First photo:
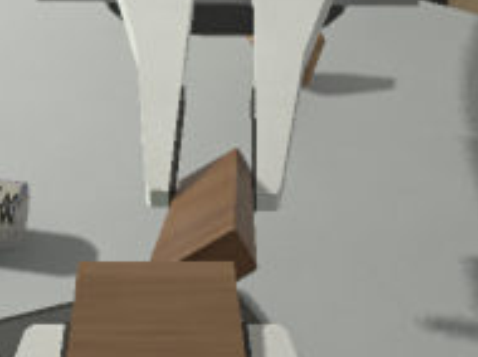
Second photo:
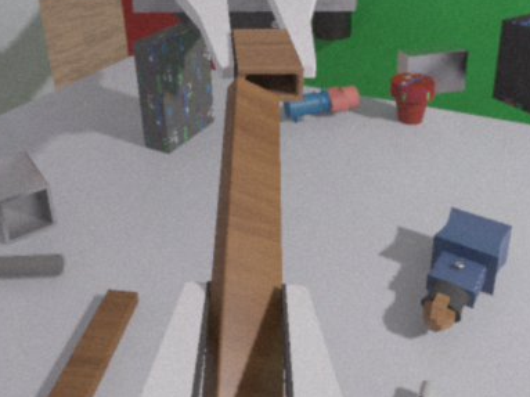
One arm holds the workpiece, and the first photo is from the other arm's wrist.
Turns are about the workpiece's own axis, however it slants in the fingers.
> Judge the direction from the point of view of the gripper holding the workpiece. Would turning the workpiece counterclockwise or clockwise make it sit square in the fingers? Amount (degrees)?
counterclockwise, 32°
